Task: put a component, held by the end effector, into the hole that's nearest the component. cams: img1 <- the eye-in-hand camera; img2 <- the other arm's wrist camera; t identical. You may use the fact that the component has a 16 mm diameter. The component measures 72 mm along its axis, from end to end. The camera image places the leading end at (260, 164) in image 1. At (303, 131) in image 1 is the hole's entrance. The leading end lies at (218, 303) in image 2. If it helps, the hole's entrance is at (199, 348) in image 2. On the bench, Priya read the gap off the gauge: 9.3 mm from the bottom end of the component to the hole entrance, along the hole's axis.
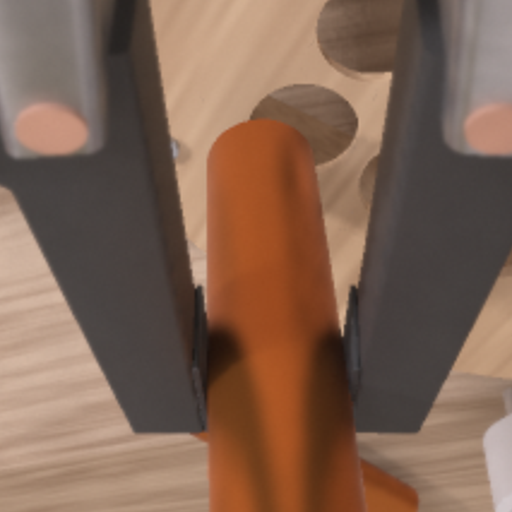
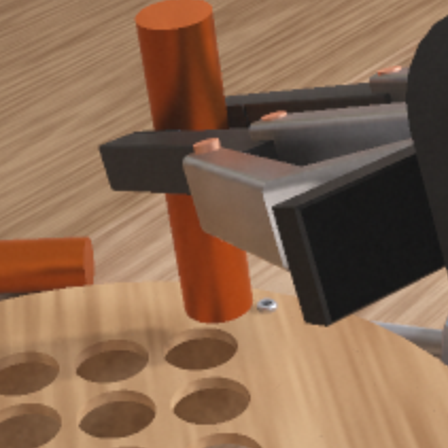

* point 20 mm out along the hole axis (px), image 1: (306, 204)
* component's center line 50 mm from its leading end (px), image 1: (279, 413)
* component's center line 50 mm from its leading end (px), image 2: (188, 110)
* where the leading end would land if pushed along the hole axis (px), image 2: (222, 337)
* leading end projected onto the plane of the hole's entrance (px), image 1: (261, 132)
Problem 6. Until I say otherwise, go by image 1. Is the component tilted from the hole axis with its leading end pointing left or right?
left
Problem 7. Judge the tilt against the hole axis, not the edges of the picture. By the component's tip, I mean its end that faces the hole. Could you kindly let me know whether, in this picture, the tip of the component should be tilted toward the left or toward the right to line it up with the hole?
The tip should be tilted toward the right.
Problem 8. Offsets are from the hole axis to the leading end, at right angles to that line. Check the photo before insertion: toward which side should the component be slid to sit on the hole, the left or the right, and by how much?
The right, 6.6 mm
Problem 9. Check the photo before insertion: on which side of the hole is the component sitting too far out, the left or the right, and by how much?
The left, 6.6 mm
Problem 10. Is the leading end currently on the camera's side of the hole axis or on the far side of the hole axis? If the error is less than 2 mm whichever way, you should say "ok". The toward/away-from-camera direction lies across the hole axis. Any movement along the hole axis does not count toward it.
ok
